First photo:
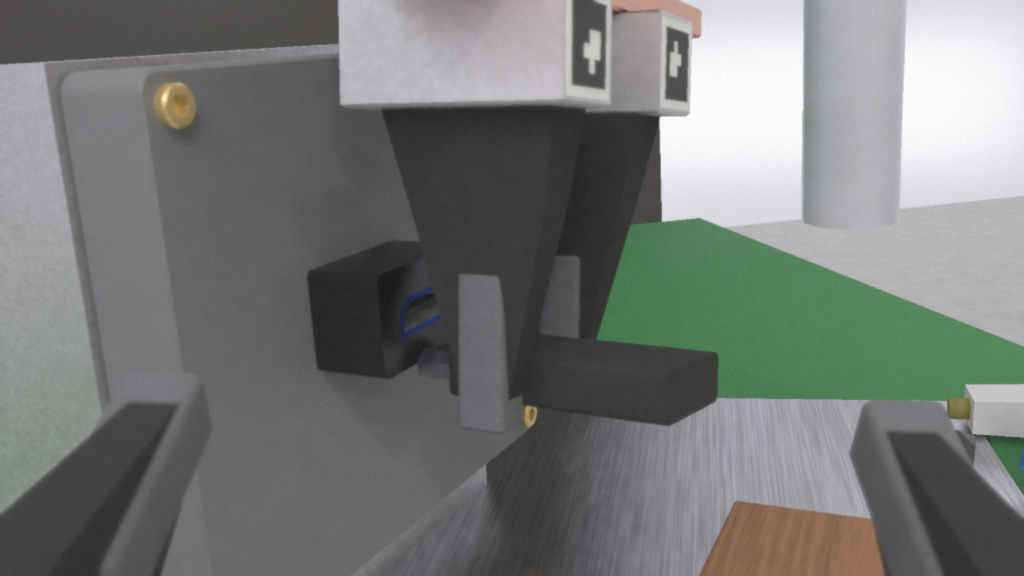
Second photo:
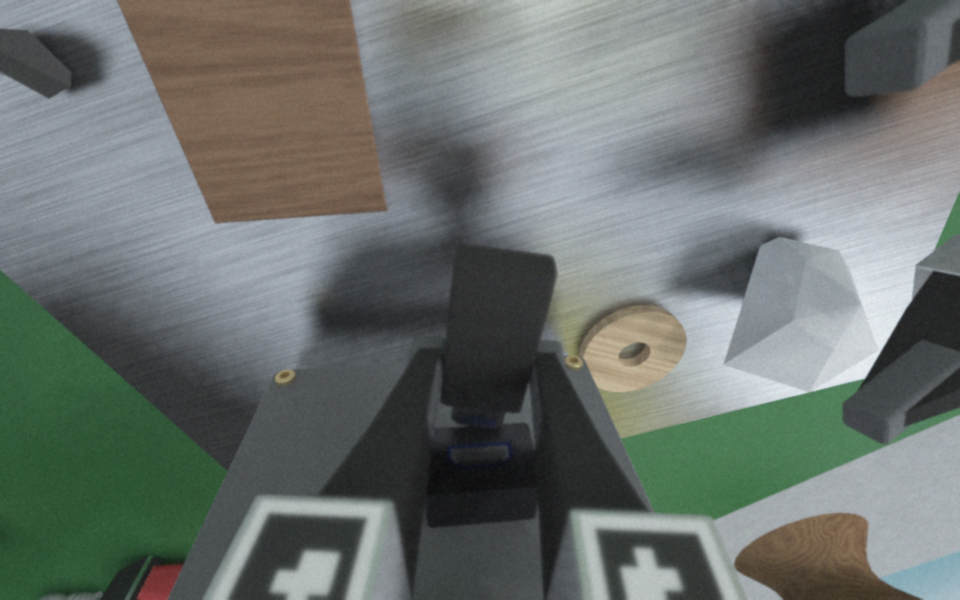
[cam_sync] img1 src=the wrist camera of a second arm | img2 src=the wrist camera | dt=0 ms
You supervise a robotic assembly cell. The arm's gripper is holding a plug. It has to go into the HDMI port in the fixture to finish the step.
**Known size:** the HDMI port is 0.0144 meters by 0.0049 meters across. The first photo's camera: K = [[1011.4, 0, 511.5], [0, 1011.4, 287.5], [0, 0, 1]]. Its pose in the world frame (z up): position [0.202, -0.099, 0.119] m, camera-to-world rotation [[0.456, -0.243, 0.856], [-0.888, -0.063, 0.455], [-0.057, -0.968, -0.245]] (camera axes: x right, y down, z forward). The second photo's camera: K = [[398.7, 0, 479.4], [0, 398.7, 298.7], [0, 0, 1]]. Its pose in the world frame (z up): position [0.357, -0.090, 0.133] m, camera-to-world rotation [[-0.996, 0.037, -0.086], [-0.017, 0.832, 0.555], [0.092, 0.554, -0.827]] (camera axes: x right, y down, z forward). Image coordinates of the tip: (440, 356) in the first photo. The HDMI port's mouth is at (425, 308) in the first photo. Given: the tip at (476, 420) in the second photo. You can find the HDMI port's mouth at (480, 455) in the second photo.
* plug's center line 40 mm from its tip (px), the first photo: (639, 381)

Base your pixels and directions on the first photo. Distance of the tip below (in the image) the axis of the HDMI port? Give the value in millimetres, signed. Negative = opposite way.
+8.5

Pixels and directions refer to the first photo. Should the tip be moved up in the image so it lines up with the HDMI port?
yes
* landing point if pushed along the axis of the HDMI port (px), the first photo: (429, 355)
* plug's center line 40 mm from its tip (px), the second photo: (498, 297)

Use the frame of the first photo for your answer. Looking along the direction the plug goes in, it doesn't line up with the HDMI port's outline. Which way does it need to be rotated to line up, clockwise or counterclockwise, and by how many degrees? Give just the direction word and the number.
counterclockwise 7

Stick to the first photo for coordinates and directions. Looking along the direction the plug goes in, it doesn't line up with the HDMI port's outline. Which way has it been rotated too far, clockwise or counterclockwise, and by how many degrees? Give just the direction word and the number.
clockwise 7

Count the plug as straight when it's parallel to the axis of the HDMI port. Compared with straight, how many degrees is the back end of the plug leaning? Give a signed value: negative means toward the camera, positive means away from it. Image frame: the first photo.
-6°

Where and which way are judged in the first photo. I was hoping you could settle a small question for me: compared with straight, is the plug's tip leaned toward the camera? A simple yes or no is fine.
No
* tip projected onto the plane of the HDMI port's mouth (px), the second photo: (476, 426)

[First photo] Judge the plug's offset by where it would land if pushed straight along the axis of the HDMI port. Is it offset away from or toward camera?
Away

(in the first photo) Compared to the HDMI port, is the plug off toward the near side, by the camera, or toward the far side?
Toward the far side, 3.1 mm.
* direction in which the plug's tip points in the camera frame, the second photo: [-0.12, 0.82, 0.57]
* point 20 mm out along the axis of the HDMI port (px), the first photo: (524, 316)
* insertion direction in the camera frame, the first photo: [-0.89, -0.06, 0.46]
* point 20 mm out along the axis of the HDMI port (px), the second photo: (481, 400)
